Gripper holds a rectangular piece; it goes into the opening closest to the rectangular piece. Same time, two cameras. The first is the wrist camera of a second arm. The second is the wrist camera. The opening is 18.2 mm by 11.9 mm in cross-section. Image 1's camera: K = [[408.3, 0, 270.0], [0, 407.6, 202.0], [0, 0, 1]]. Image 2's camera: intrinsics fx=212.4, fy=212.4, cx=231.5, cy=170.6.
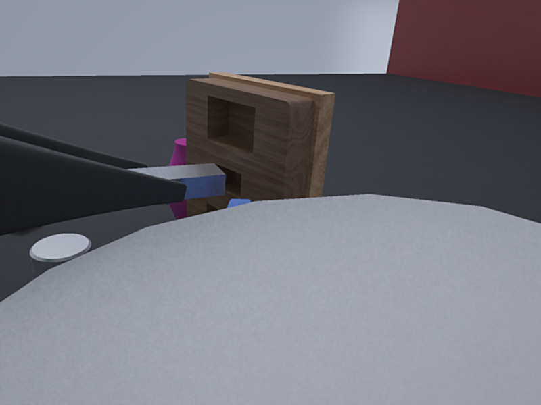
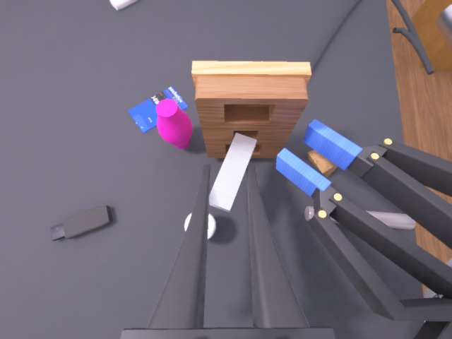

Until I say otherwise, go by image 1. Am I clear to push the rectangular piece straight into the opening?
Not yet. Tilt the rectangular piece's back end 9 deg down in the image and 19 deg toward the camera, pivoting on its tip. Move the rectangular piece 2 mm down in the image and 1 mm away from the camera. Then guide it straight in.

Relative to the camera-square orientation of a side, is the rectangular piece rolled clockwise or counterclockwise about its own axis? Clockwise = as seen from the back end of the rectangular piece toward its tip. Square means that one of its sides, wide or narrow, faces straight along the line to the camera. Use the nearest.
Clockwise
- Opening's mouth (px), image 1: (227, 181)
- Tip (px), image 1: (219, 178)
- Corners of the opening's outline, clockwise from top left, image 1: (215, 163), (241, 174), (240, 198), (214, 187)
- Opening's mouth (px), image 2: (245, 134)
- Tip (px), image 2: (246, 139)
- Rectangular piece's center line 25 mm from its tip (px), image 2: (234, 169)
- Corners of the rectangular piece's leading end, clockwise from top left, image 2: (236, 132), (257, 139), (255, 145), (235, 139)
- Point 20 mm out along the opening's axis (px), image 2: (246, 159)
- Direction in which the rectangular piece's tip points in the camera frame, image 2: [0.36, -0.88, 0.32]
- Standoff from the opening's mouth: 5 mm
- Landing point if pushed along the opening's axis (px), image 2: (245, 133)
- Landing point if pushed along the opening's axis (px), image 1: (228, 176)

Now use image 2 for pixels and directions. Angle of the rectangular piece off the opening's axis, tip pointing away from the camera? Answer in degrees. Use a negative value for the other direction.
2

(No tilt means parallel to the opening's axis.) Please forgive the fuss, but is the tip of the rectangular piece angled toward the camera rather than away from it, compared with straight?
No

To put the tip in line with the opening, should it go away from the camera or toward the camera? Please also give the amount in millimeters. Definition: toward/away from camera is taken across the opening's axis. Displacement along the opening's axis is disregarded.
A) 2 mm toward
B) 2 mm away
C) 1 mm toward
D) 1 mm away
B

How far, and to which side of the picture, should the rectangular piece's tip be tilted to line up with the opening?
21° to the left

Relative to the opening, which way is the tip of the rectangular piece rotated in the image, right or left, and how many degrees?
Right, 21 degrees
